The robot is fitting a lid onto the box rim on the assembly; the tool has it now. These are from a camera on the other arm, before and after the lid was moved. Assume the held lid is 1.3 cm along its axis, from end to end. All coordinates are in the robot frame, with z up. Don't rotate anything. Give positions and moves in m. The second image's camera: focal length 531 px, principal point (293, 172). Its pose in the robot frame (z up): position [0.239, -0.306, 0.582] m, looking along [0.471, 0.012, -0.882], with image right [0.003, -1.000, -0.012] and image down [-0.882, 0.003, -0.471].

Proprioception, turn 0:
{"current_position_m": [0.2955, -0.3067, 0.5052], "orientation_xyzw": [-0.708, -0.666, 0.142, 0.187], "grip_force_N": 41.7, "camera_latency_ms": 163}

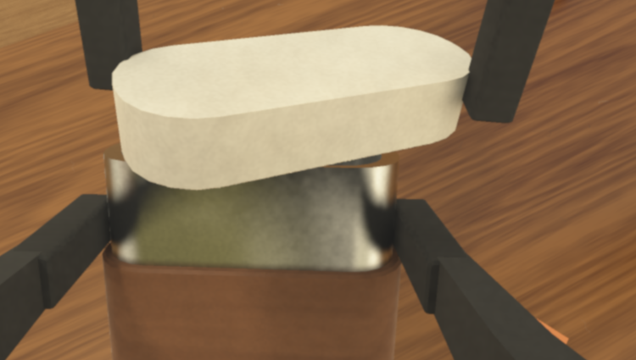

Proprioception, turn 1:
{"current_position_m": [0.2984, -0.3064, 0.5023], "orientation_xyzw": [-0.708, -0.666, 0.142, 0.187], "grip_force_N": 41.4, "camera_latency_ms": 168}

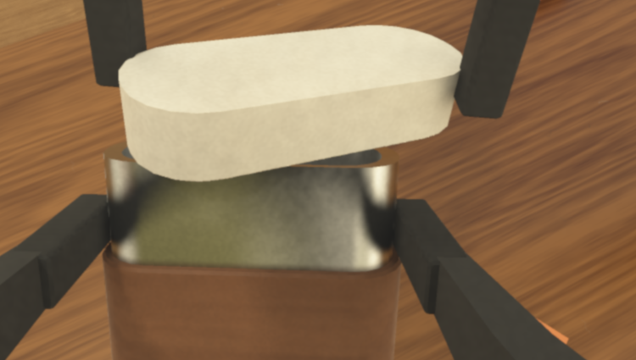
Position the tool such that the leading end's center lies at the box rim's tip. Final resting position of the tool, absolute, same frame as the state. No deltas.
[0.2944, -0.2971, 0.4980]
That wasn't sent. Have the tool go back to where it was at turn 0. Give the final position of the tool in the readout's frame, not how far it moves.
[0.2955, -0.3067, 0.5052]
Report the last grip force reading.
41.4 N
